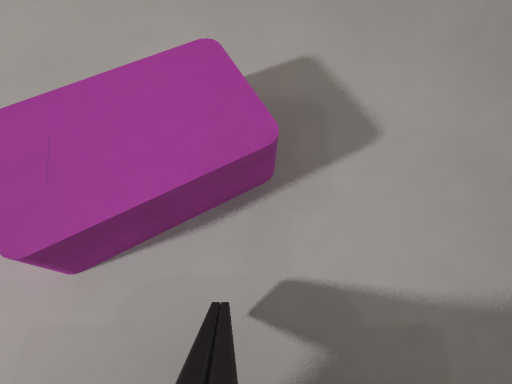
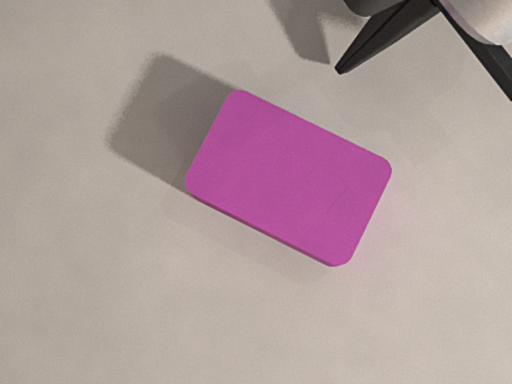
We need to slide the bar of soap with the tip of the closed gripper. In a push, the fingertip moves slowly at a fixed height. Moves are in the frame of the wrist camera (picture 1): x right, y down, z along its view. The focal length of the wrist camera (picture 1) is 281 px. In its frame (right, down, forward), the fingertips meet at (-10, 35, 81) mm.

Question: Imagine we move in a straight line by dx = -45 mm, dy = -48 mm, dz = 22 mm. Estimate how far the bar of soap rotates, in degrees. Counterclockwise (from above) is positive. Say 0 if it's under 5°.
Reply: -32

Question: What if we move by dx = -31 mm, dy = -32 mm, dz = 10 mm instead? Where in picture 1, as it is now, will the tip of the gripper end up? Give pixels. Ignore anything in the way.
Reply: (130, 200)

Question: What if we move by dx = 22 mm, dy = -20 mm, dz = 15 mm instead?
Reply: (291, 235)
